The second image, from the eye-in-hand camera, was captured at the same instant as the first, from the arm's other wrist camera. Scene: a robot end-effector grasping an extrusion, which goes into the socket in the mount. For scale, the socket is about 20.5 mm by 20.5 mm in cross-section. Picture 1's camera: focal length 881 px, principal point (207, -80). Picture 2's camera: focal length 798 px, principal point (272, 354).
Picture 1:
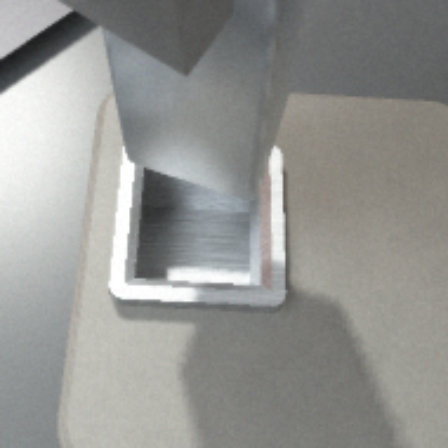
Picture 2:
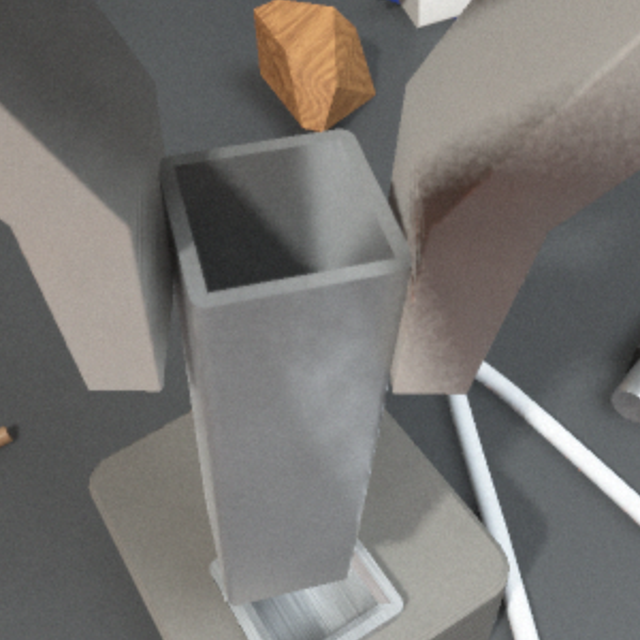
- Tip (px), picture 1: (210, 119)
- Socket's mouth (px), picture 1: (200, 216)
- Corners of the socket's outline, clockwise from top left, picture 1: (144, 156), (260, 163), (262, 281), (134, 274)
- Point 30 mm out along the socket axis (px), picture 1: (213, 126)
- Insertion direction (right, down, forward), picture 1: [-0.06, 0.67, 0.74]
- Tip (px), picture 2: (275, 534)
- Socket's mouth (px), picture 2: (303, 585)
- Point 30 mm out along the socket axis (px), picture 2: (288, 517)
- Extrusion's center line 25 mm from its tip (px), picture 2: (276, 458)
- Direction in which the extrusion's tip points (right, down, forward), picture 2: [0.00, 0.60, 0.80]
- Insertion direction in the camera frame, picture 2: [0.11, 0.60, 0.79]
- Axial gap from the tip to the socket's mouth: 27 mm
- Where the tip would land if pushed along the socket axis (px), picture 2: (291, 594)
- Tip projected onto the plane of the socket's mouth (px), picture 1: (199, 200)
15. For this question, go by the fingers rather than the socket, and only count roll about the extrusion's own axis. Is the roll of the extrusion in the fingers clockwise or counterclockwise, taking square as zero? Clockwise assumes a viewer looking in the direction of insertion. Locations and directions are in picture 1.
Counterclockwise
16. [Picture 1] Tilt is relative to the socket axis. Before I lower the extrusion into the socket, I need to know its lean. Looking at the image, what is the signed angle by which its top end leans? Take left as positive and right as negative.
3°
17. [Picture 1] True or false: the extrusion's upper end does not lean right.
true
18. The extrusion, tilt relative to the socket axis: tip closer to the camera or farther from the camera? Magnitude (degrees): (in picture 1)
6° farther
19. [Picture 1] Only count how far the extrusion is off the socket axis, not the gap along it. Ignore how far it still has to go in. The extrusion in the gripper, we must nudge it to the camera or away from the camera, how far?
To the camera, 3 mm.
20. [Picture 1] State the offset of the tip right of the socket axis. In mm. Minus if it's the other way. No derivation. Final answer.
-1
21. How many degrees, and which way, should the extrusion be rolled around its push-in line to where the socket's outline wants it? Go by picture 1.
16° counterclockwise.
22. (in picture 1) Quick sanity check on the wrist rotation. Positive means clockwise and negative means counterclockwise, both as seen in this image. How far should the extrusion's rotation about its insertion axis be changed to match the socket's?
-16°
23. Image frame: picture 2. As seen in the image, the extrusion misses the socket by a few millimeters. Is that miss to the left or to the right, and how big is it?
To the left, 3 mm
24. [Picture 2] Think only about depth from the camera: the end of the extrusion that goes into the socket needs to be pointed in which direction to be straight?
Toward the camera
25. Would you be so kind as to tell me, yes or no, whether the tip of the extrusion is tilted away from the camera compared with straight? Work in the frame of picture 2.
Yes
